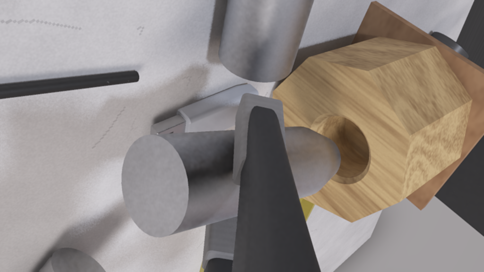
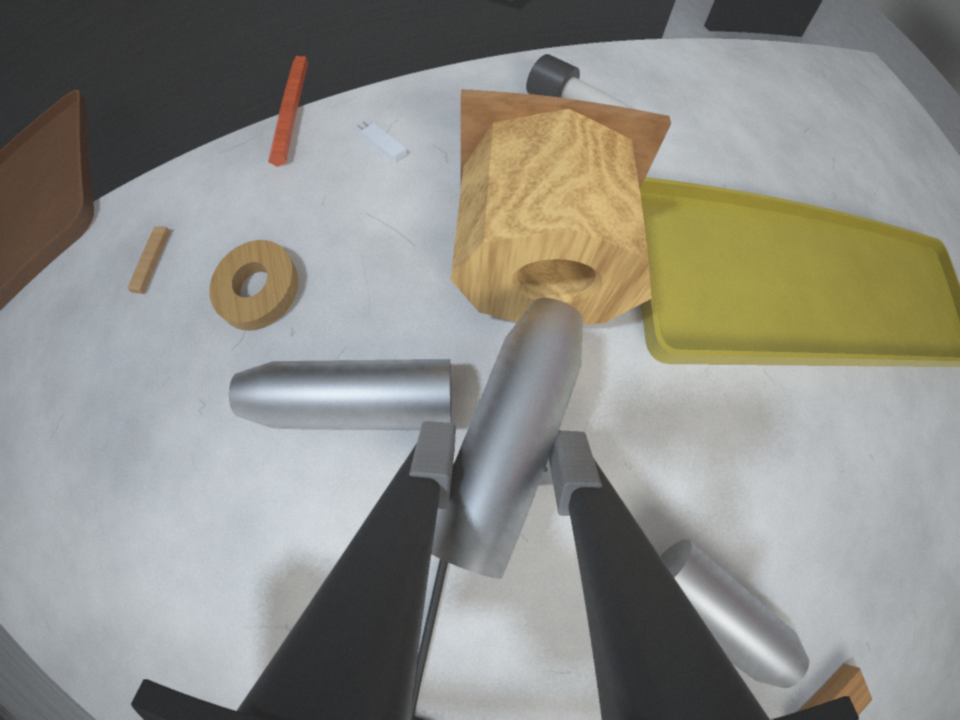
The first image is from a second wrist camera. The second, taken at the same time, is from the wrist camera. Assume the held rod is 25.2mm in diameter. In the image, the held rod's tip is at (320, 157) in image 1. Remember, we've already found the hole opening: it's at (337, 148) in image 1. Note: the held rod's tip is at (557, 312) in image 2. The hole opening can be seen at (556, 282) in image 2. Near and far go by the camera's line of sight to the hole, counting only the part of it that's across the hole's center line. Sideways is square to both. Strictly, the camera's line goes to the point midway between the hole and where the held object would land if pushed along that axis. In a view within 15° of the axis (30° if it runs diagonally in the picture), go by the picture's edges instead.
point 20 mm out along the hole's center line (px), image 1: (305, 165)
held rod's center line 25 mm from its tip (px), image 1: (283, 164)
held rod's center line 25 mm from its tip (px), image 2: (531, 382)
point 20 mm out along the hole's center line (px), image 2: (556, 339)
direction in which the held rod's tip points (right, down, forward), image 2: [0.37, -0.88, 0.29]
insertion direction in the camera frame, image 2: [0.07, -0.95, 0.32]
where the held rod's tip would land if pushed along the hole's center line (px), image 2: (557, 282)
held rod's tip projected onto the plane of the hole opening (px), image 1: (337, 149)

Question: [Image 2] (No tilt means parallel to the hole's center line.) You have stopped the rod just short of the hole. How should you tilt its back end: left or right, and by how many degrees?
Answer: Right, 18°

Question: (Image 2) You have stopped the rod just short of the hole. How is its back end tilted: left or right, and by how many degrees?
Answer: Left, 18°
